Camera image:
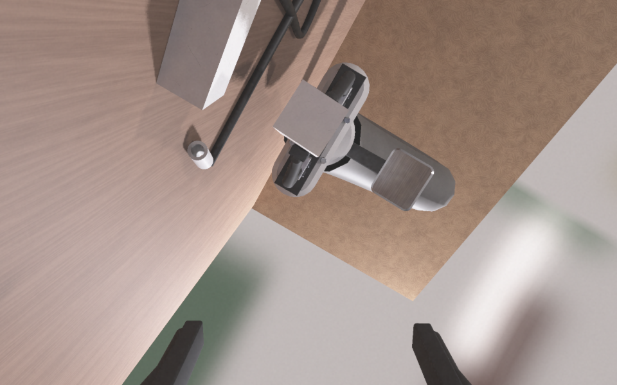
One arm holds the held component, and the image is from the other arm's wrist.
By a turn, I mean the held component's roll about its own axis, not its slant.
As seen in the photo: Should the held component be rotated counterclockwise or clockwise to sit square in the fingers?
Counterclockwise

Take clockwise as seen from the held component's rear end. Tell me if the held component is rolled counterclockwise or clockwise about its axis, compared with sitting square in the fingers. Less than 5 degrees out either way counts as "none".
none
